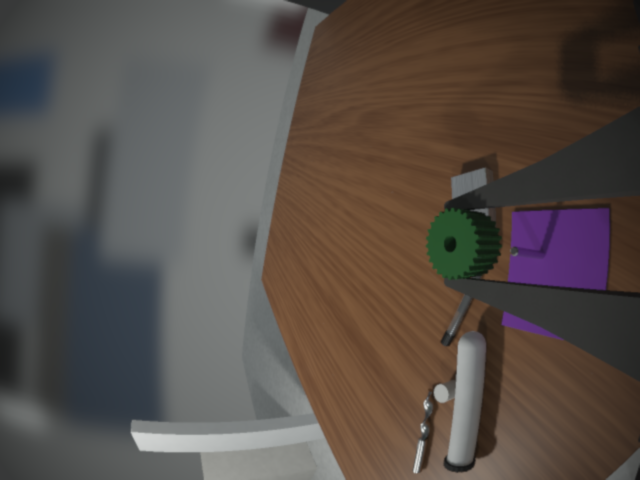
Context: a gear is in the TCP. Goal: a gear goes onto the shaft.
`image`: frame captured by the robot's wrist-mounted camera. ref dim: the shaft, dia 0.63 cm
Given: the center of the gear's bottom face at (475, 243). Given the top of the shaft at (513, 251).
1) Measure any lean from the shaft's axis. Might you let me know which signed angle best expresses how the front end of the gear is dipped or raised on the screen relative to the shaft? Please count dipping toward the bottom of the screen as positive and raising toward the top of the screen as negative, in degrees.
-4°
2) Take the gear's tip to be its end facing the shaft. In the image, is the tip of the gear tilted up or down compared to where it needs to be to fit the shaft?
up
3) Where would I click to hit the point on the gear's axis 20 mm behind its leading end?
(452, 243)
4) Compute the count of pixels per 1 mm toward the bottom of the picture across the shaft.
1.6
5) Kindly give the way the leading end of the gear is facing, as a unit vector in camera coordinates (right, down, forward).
[0.92, 0.00, 0.40]
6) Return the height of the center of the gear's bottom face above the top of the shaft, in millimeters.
45 mm
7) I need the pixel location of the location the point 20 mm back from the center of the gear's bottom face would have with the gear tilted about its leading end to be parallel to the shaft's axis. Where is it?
(452, 240)
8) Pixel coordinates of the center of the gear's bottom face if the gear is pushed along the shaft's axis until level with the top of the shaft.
(513, 249)
